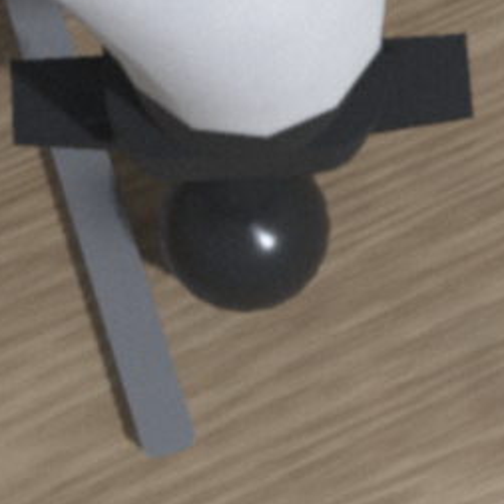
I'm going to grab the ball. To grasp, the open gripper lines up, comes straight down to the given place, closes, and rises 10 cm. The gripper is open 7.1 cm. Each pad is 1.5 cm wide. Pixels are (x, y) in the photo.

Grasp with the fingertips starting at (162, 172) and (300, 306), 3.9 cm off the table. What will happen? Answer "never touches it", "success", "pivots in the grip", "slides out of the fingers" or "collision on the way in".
success
